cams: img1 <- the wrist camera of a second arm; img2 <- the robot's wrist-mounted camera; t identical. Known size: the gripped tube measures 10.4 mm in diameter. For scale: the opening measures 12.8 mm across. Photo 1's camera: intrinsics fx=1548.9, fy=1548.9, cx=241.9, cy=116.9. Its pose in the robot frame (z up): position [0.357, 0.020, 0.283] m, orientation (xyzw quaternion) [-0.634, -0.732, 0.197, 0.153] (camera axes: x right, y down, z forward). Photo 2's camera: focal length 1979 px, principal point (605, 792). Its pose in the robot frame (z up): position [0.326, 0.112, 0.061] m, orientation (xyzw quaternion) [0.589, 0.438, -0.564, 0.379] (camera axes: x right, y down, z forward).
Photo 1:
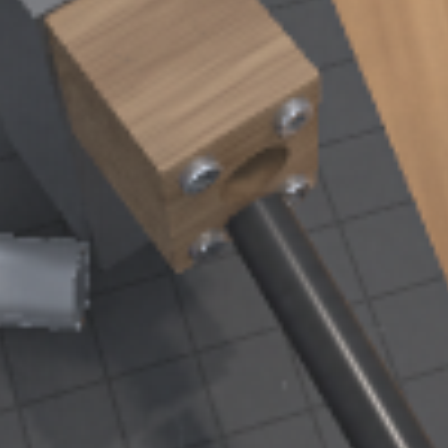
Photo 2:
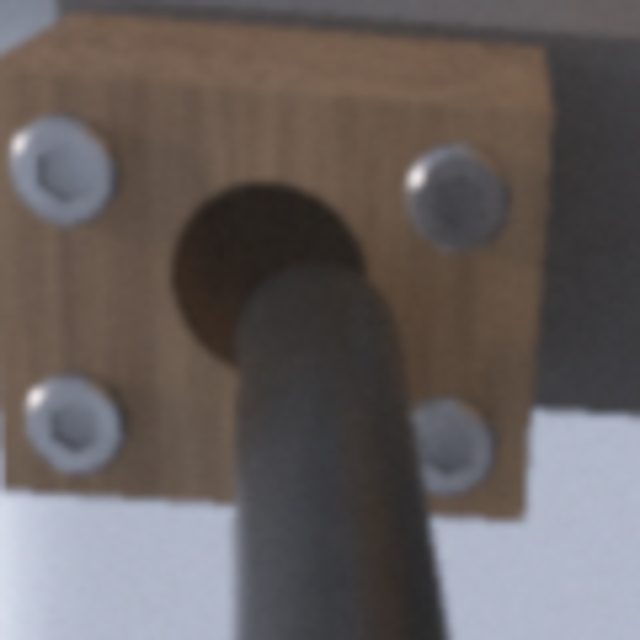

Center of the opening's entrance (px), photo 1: (254, 174)
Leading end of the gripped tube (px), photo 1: (254, 212)
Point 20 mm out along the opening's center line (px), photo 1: (333, 274)
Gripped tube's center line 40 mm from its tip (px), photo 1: (390, 444)
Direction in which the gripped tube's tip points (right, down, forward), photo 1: [-0.48, -0.81, 0.34]
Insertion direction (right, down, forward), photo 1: [-0.57, -0.71, 0.41]
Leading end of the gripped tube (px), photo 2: (319, 343)
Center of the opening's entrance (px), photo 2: (270, 282)
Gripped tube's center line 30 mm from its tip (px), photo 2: (335, 555)
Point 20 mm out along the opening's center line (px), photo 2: (233, 365)
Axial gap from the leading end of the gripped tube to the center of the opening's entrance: 3.7 mm
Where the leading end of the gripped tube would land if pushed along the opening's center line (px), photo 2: (324, 329)
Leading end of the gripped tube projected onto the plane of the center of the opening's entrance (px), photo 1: (240, 194)
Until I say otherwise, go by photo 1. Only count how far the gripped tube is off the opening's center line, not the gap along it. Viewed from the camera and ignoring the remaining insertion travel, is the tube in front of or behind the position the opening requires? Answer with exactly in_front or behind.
behind
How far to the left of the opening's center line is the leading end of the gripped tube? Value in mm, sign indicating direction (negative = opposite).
3.6
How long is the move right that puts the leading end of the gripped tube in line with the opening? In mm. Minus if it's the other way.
3.6
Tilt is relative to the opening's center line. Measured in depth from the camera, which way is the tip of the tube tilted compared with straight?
Toward the camera
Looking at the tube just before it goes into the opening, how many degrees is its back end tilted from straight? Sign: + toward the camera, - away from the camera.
-4.5°
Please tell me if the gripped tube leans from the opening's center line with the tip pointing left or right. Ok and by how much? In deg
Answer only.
Right, 7.2 degrees
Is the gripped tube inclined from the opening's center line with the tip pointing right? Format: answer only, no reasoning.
Yes
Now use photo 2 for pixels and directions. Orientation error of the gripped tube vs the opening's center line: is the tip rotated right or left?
Left
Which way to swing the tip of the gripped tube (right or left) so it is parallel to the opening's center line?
Right
